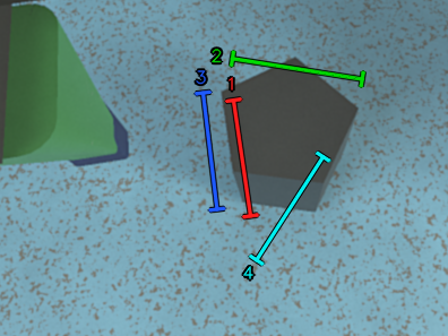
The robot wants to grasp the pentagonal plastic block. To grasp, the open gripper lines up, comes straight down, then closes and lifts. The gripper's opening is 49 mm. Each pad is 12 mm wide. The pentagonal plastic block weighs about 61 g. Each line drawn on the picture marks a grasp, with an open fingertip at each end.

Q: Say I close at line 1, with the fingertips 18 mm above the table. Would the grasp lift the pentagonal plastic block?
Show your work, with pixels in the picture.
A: Open fingertips: (233, 100) and (250, 215)
Way in: clear.
The fingers overlap it by 24 mm from their tips.
Width at the pads: 35 mm
Once gripped, the pads press on it about 20° from head-on.
Weight: about 61 g
Center of mass: (285, 142), 19 mm horizontally from the middle of where it's gripped
The pads can hold that.
Answer: Yes
